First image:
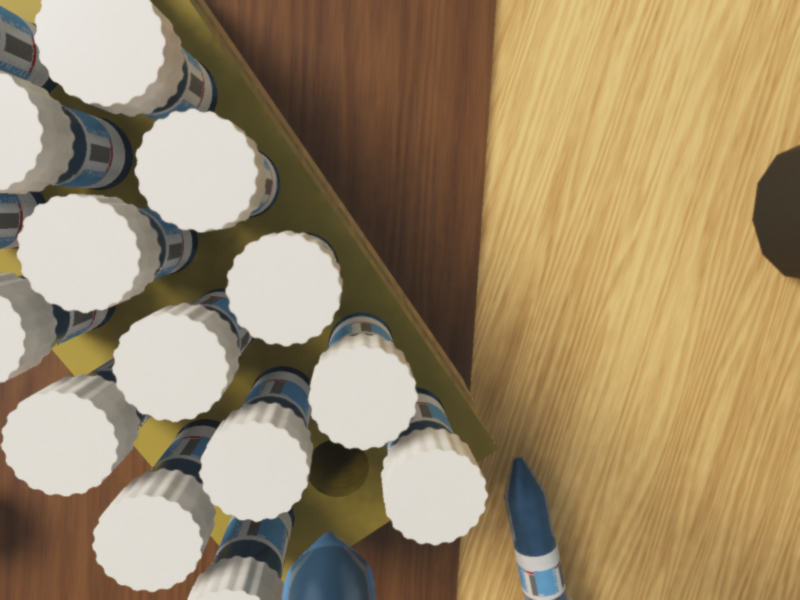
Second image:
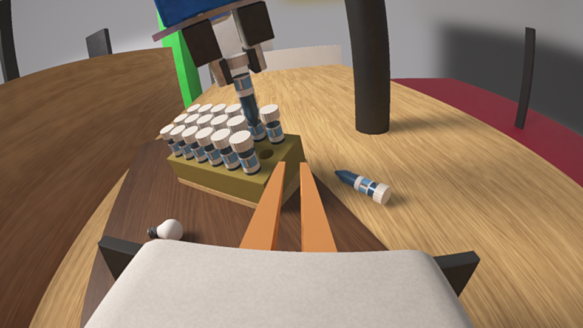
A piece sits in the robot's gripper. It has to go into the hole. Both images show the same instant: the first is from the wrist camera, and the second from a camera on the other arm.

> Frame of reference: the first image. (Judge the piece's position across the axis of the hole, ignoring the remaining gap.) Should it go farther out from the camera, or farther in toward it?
Farther out from the camera, 1.2 mm.

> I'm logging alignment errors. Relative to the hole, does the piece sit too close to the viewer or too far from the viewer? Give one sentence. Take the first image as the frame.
It sits too close to the viewer.

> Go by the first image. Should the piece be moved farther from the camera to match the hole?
Yes

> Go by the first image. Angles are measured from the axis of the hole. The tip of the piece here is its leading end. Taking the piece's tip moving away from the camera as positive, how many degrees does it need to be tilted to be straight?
-3°

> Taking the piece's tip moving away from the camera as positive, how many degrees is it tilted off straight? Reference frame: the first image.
3°

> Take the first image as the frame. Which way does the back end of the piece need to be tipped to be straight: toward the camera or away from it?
The back end needs to be tipped away from the camera.

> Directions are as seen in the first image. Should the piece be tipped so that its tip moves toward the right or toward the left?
Its tip should move toward the right.

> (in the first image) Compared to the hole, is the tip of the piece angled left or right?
Left.

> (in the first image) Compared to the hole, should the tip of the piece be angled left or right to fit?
Right.

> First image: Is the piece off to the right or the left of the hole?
It's off to the left.

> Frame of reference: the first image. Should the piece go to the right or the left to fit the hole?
It should go to the right.

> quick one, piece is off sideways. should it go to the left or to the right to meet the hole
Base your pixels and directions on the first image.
to the right
